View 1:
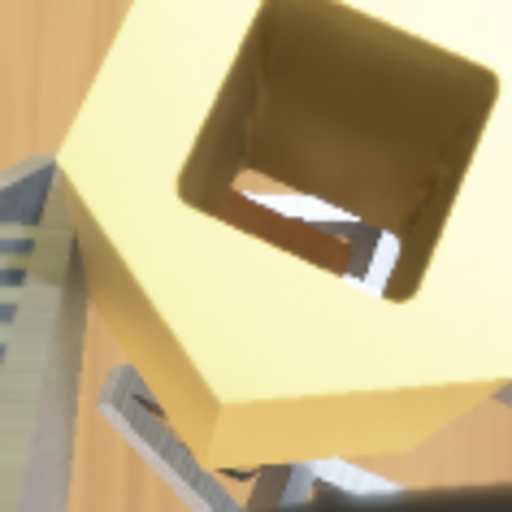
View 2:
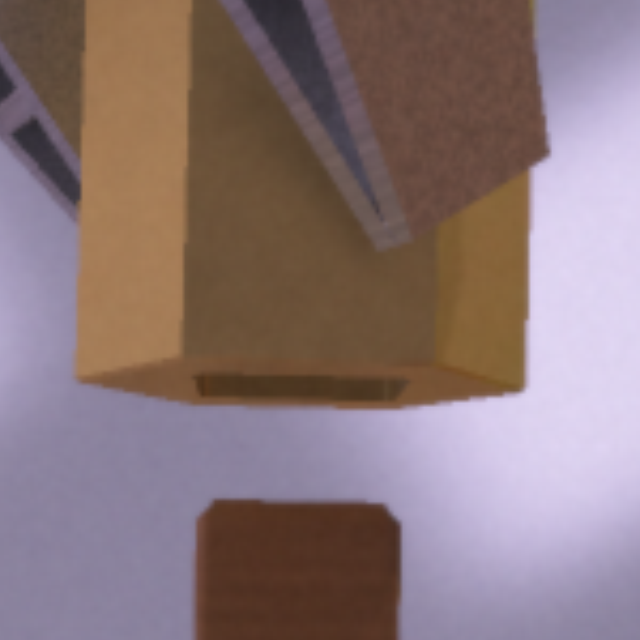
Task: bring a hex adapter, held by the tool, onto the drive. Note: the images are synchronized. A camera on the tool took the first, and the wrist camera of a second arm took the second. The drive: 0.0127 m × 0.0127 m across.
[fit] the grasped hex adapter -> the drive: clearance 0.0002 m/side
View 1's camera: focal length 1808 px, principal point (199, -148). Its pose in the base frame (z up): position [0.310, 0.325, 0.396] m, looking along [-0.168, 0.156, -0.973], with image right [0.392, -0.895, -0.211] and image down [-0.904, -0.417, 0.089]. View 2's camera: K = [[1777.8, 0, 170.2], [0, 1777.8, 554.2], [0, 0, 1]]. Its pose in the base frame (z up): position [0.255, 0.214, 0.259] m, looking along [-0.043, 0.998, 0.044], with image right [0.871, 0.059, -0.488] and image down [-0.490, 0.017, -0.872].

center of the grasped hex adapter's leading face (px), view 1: (286, 283)
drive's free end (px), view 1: (249, 284)
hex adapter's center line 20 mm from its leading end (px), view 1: (305, 229)
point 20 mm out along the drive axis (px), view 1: (262, 235)
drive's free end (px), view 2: (295, 504)
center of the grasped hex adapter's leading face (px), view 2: (299, 388)
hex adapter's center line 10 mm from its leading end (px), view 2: (303, 231)
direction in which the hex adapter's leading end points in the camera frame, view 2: [-0.03, 1.00, -0.02]
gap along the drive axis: 7.3 mm
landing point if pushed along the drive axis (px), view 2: (297, 502)
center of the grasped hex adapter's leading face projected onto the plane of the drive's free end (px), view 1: (280, 298)
